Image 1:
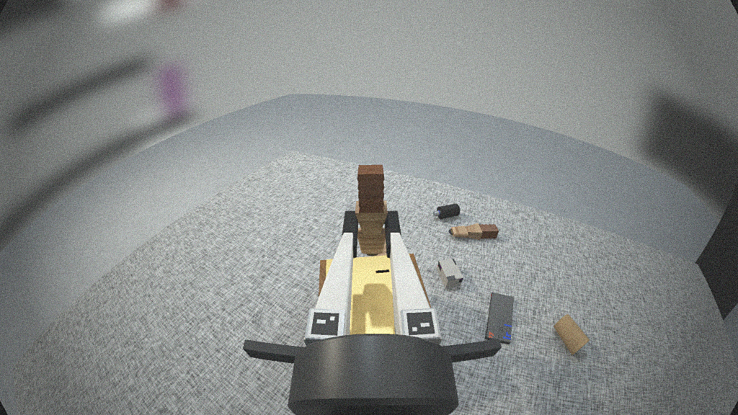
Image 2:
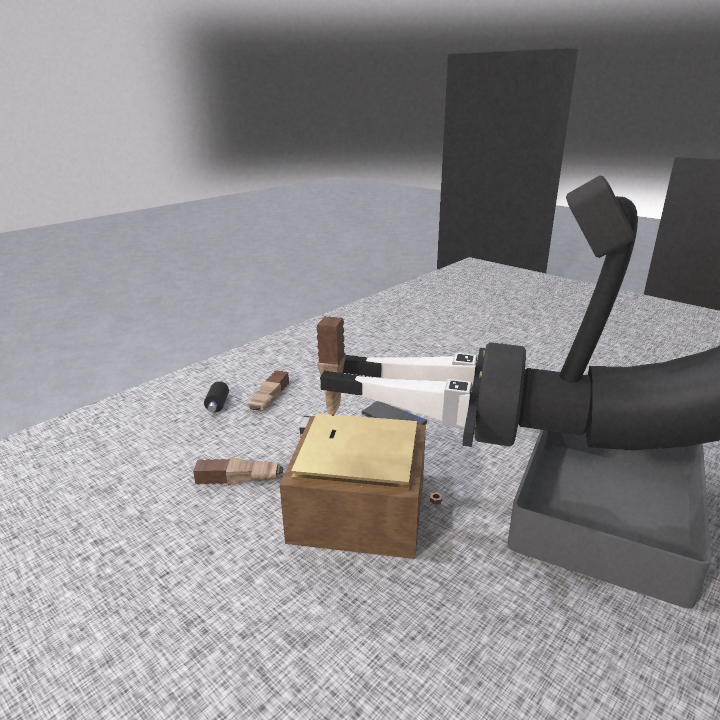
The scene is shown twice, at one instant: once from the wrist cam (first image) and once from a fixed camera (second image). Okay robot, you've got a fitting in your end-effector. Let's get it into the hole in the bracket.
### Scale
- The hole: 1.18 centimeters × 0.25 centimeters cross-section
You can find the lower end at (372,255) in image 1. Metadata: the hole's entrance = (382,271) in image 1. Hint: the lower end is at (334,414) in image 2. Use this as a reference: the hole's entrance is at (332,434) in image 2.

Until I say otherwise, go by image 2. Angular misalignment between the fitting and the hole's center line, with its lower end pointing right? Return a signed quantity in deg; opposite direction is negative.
0
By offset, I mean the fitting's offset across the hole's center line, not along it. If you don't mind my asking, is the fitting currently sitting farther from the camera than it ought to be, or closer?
closer
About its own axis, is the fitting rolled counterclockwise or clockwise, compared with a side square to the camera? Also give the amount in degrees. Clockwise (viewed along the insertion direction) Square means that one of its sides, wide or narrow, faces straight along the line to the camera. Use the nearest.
Can't tell exactly from this view: probably between 46° clockwise and 15° clockwise. A closer look or another angle would help.
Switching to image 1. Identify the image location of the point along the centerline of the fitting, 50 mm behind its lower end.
(371,206)
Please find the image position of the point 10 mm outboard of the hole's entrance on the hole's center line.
(383,264)
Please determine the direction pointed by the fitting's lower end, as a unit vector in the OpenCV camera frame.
[0.02, 0.83, 0.56]
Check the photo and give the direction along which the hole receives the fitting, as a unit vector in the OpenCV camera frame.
[0.00, 0.83, 0.56]
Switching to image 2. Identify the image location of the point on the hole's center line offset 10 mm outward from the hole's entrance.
(332,423)
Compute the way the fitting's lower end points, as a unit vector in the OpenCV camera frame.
[0.02, 0.89, 0.46]
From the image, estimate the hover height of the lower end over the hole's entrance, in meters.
0.026 m
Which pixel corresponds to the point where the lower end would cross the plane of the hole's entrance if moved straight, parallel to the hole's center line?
(335,441)
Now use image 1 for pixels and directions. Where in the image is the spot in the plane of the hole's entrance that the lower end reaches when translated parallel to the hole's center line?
(371,275)
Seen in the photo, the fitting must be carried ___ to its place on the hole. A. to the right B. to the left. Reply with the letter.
A
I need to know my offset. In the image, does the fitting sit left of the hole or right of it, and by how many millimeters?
Left of it, 10 mm
